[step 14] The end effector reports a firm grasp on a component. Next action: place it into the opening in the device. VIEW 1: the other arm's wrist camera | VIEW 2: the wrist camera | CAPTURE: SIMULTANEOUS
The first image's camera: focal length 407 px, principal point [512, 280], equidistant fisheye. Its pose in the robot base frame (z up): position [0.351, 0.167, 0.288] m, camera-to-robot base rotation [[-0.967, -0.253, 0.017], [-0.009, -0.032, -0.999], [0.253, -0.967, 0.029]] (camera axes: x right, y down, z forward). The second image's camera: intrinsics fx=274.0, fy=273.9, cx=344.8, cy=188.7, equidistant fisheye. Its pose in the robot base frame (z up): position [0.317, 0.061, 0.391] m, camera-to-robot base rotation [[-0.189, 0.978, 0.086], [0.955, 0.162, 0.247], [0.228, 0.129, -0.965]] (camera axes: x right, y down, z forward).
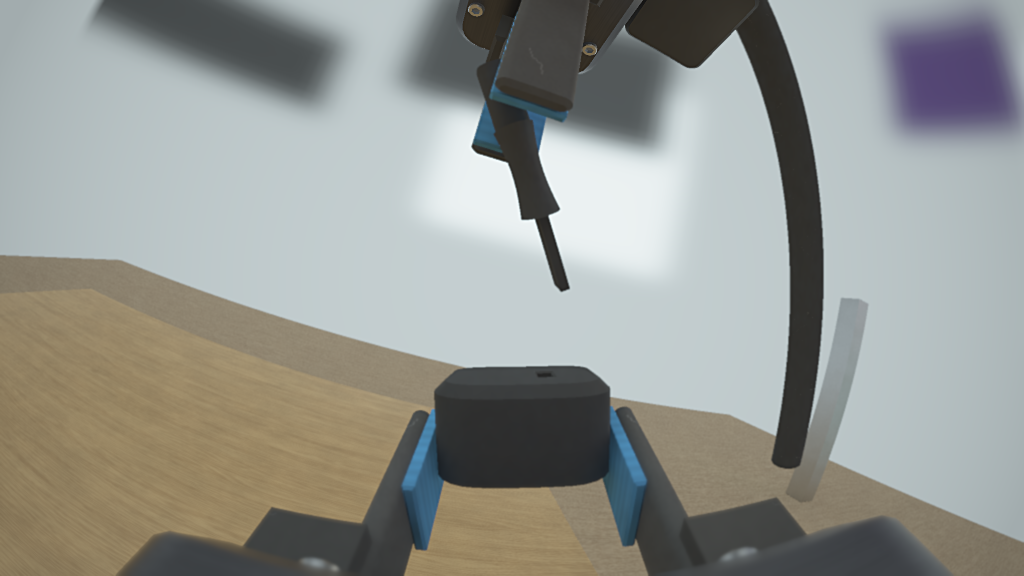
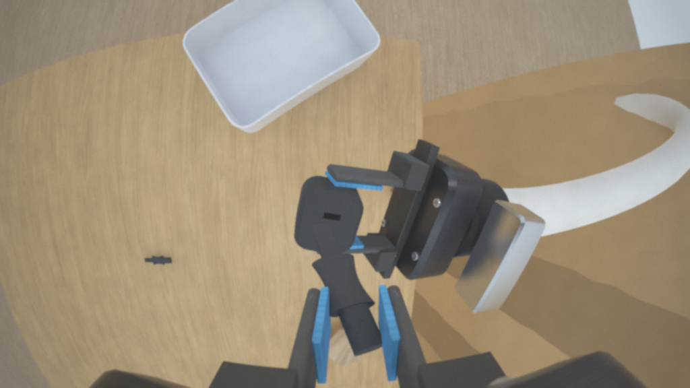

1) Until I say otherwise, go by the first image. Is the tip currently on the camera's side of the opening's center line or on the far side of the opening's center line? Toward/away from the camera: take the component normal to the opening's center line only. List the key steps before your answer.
The first image: tip at [562, 287], opening at [545, 374]
The second image: tip at [319, 225], opening at [332, 217]
Let g be the gap along the axis, d the offset away from the first image's camera, and s the offset to the right in the first image
s ≈ 3.8 mm
In the first image it looks 18.5 mm out along the axis: 0.99 g + 0.15 d = 18.5
In the second image it looks -5.2 mm across the axis (right is positive): -0.9 d + 0.44 s = -5.2
Solving: g = 17.5 mm, d = 7.6 mm
Answer: Far side

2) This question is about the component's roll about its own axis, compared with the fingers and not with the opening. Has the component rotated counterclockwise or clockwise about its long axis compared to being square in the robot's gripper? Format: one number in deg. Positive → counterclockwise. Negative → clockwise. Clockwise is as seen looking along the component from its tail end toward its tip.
-17

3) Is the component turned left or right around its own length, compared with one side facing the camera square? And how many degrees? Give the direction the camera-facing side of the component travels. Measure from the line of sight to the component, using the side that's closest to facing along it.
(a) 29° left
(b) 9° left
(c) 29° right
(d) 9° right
d

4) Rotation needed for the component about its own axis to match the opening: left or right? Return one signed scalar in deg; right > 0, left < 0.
-4

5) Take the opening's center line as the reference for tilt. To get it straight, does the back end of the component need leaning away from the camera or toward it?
Away from the camera

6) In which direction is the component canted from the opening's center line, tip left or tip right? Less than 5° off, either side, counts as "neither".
Right

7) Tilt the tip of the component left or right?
Left

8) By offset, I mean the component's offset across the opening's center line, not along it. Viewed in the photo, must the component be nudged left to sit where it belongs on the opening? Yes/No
Yes

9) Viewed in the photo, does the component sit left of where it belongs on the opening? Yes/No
No
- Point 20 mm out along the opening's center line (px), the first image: [543, 273]
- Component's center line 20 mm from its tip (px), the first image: [535, 198]
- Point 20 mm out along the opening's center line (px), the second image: [336, 241]
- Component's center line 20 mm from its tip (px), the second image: [336, 269]
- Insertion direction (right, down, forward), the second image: [-0.12, -0.38, 0.92]
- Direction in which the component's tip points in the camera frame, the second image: [-0.34, -0.66, 0.67]
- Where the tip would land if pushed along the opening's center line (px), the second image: [318, 205]
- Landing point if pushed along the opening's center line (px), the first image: [563, 368]
